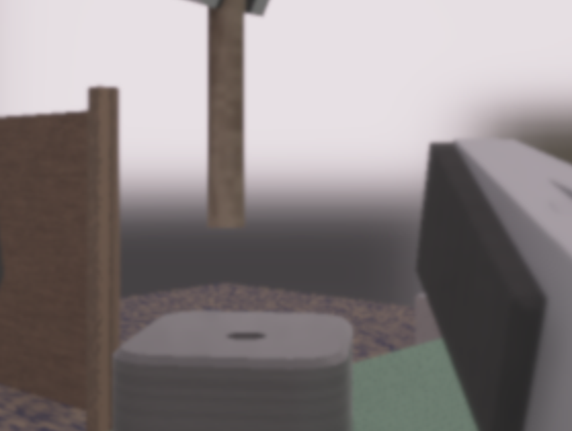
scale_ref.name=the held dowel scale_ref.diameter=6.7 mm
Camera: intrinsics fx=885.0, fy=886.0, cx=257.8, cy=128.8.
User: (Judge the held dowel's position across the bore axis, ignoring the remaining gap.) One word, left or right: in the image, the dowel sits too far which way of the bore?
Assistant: left

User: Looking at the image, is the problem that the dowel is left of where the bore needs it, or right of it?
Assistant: It's left of it.

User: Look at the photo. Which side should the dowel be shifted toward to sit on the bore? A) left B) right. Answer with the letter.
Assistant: B
